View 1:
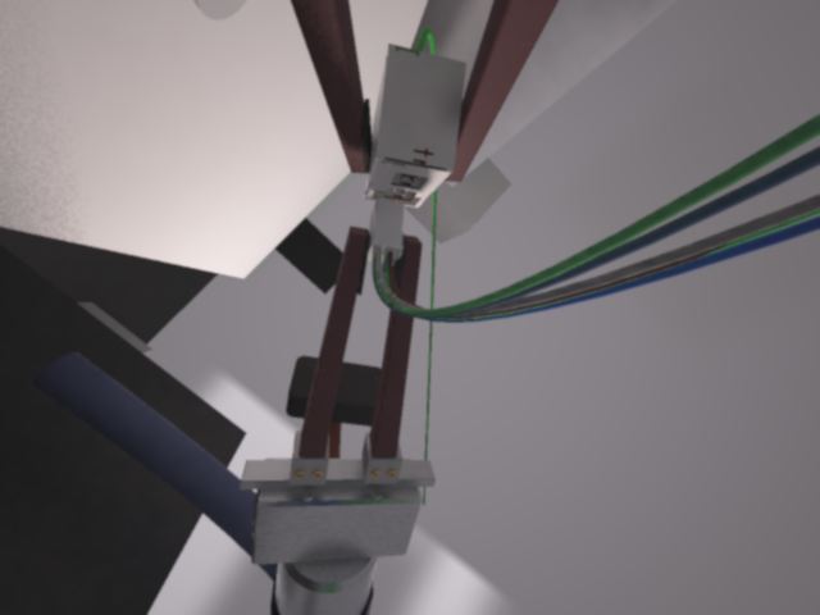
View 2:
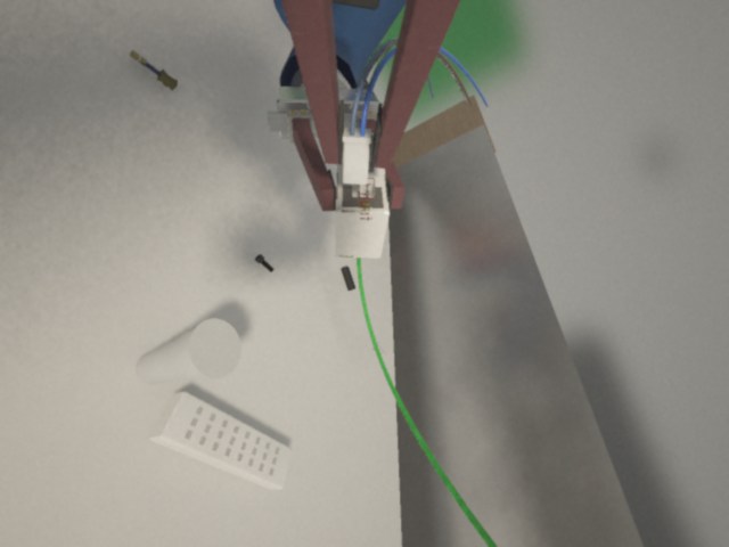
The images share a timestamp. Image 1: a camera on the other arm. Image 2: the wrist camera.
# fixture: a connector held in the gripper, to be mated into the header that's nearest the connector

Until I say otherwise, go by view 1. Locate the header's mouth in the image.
(400,194)
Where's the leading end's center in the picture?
(387,209)
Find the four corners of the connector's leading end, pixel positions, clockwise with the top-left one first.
(377,197), (404,203), (395,220), (370,215)
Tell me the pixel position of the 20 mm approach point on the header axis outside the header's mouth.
(394,245)
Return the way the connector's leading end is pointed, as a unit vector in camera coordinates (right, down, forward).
[0.06, -0.96, 0.28]
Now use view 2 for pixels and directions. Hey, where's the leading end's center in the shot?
(355,178)
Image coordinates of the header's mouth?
(363,187)
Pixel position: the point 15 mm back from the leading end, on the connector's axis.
(357,144)
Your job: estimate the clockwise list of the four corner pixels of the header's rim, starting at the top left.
(352,176), (374,177), (376,198), (352,197)
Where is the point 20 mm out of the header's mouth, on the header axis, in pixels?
(367,150)
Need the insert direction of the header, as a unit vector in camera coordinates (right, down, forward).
[-0.08, 0.57, 0.82]
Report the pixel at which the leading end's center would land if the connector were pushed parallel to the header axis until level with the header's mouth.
(354,188)
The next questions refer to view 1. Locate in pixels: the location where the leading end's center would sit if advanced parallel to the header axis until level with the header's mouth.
(388,194)
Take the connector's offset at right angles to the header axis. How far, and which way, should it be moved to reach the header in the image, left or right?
5 mm right
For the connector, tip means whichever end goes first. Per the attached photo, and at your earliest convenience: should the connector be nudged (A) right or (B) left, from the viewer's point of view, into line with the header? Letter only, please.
A
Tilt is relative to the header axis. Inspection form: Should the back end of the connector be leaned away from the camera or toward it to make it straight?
The back end should be leaned 17.9° away from the camera.
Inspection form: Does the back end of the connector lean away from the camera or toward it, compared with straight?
The back end leans 17.9° toward the camera.
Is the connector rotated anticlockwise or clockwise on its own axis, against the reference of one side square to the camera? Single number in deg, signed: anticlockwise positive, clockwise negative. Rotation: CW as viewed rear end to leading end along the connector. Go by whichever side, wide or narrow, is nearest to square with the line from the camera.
-10.3
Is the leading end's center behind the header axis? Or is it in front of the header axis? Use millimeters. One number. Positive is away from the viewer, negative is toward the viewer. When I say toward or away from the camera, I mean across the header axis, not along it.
1
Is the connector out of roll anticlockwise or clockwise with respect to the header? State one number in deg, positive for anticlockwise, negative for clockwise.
-4.1
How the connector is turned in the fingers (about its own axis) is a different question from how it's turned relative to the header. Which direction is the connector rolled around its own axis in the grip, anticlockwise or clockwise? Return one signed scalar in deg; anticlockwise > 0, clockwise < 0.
-0.8
